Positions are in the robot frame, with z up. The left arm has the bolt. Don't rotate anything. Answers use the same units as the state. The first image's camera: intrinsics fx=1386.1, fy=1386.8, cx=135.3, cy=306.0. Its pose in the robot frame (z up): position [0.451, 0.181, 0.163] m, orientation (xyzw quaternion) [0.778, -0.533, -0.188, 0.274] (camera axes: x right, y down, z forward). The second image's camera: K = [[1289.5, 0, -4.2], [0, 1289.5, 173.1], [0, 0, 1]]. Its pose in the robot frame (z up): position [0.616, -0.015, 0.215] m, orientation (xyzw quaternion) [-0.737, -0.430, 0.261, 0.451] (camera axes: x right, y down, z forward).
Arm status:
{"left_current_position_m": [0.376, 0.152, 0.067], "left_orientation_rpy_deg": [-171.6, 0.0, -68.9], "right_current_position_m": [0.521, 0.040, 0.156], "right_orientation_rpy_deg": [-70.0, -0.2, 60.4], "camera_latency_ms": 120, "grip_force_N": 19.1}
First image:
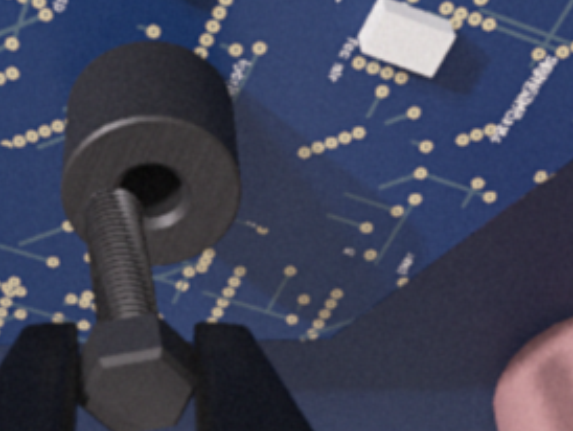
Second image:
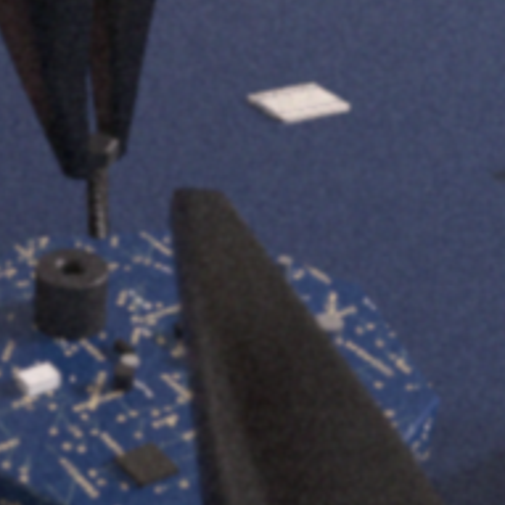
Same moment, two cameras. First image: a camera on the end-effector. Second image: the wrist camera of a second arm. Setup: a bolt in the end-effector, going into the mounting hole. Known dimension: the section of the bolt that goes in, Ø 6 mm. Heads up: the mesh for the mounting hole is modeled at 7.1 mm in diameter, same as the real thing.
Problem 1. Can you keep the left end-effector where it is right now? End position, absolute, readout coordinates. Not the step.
[0.376, 0.152, 0.067]

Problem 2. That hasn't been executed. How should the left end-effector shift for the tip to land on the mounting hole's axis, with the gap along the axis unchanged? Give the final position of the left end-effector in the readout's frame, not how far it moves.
[0.373, 0.146, 0.067]
